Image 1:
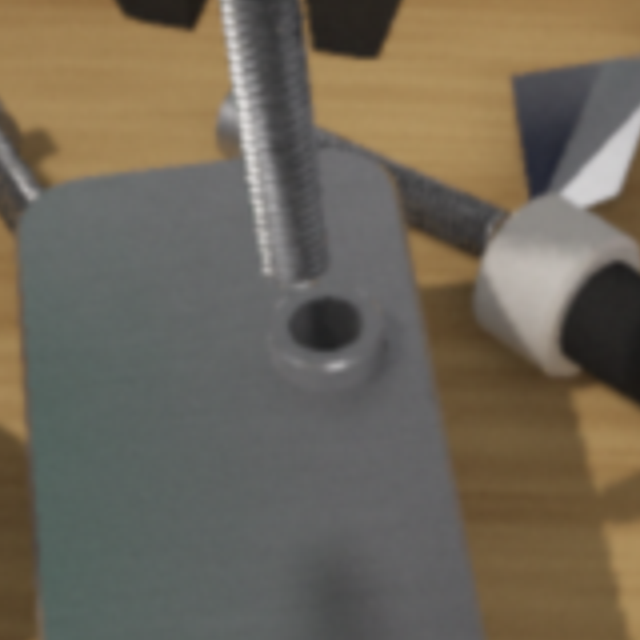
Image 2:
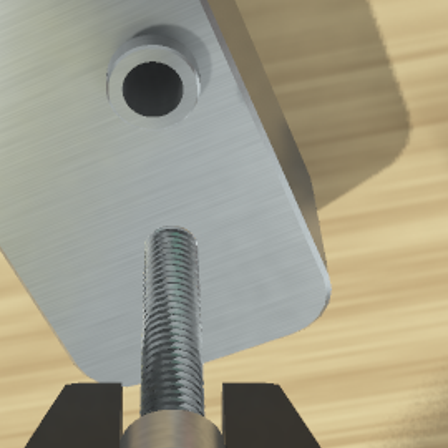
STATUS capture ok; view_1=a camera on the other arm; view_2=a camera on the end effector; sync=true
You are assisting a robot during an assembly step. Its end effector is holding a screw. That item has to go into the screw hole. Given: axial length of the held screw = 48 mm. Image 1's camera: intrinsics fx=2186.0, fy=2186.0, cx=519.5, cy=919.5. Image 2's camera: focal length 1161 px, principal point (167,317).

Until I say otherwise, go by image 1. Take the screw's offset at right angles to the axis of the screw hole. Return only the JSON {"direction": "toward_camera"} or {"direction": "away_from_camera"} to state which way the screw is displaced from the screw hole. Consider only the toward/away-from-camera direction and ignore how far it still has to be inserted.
{"direction": "toward_camera"}

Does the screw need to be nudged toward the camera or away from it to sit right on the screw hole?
Away from it

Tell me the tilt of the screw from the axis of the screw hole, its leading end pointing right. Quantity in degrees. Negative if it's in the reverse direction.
0

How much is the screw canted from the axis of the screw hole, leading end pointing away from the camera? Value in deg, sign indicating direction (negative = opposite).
0
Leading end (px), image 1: (295,265)
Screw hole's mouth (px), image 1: (326,324)
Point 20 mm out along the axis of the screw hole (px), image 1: (310,195)
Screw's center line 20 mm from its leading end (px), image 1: (276,116)
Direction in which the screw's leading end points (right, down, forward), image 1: [0.01, 0.51, 0.86]
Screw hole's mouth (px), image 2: (152,89)
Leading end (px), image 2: (171,246)
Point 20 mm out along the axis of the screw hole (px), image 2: (151,156)
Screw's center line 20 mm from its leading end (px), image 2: (171,333)
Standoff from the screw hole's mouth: 22 mm
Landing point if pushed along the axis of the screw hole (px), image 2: (170,167)
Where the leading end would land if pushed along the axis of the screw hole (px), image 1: (314,408)

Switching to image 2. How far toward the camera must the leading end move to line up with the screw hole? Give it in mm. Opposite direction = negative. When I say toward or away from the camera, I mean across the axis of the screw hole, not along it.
14

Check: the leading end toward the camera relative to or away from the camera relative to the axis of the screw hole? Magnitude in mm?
14 mm away
